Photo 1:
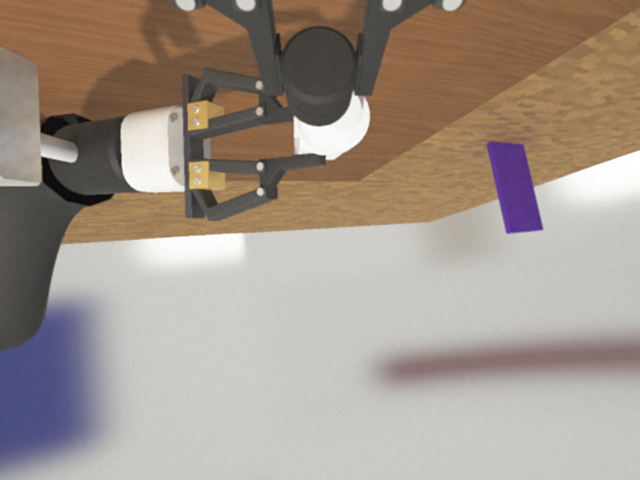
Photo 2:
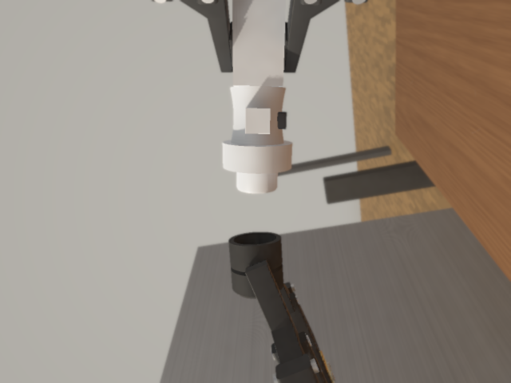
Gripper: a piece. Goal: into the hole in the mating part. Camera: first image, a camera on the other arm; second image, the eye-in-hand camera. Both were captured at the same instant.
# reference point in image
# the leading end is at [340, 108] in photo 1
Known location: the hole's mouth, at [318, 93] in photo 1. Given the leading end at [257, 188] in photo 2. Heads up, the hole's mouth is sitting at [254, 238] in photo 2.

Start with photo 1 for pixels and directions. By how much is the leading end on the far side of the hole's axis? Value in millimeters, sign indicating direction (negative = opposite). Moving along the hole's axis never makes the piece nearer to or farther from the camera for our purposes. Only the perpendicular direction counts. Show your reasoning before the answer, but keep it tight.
Photo 1: leading end at [340, 108], hole at [318, 93]
Photo 2: leading end at [257, 188], hole at [254, 238]
Let g be the gap along the axis, d the offset away from photo 1's camera, and s the offset to the right in photo 1
s ≈ 8.9 mm
In photo 1 it looks 5.8 mm out along the axis: 0.37 g - 0.93 d + 0.07 s = 5.8
In photo 2 it looks 23.7 mm out along the axis: 0.96 g + 0.01 d + 0.26 s = 23.7
Solving: g = 22.2 mm, d = 3.3 mm
Final answer: +3.3
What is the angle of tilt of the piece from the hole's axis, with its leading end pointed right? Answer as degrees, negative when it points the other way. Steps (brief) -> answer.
Leading end at [340, 108]
50 mm back along its center line: [321, 133]
If it were straight, that would be at [335, 140]
The difference has a component of 14.4 px left
At about 1.8 px/mm, that's 14.4 / 1.8 = 8.0 mm
Its rear end leans asin(8.0 / 50) = 9° that way, so its leading end points right
Final answer: +9
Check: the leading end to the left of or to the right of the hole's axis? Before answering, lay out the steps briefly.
Leading end at [340, 108], hole at [318, 93]
Gap along the axis ≈ 22.1 mm
Pushed straight in, it lands at [343, 87]
Its miss has a component of 24.1 px right
Scale that way ≈ 2.72 px/mm
Offset = 24.1 / 2.72 = 8.9 mm
Final answer: Right
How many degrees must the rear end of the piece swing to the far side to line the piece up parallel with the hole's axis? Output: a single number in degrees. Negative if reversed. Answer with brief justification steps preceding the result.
Leading end at [340, 108]
50 mm back along its center line: [321, 133]
If it were straight, that would be at [335, 140]
The difference has a component of 5.5 px to the far side
At about 1.8 px/mm, that's 5.5 / 1.8 = 3.1 mm
Its rear end leans asin(3.1 / 50) = 4° that way, so its leading end points to the near side
Final answer: -4
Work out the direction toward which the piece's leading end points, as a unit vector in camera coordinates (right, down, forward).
[0.15, 0.07, -0.99]
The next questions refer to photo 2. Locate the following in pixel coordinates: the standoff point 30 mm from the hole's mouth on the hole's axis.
[250, 173]
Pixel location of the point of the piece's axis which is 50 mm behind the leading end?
[258, 76]
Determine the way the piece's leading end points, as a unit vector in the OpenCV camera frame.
[-0.01, 0.96, 0.28]
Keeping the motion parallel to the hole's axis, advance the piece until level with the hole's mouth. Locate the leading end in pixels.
[259, 233]
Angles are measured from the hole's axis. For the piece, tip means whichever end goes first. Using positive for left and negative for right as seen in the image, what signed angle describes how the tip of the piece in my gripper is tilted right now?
4°
